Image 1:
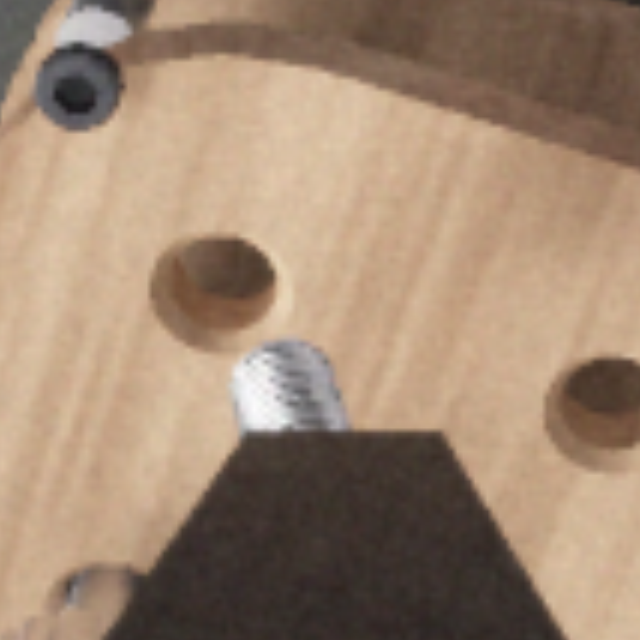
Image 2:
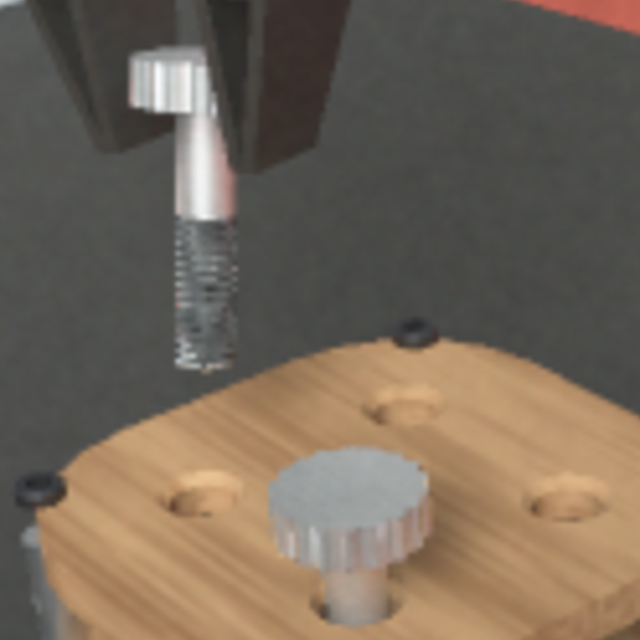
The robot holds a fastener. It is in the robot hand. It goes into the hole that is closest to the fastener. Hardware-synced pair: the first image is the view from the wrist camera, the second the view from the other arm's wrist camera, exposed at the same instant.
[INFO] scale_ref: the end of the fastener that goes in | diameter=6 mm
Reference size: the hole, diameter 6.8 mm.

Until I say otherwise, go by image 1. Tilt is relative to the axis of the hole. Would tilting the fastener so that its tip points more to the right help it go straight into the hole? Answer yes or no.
yes
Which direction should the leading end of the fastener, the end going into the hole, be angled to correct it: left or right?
right
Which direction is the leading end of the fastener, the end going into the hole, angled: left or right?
left
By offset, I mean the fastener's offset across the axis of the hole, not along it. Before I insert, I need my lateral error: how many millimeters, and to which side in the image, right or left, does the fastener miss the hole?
4.6 mm, right
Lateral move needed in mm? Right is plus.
-4.6 mm
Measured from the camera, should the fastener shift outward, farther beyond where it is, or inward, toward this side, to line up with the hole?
Outward
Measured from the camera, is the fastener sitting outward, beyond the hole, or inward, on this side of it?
Inward
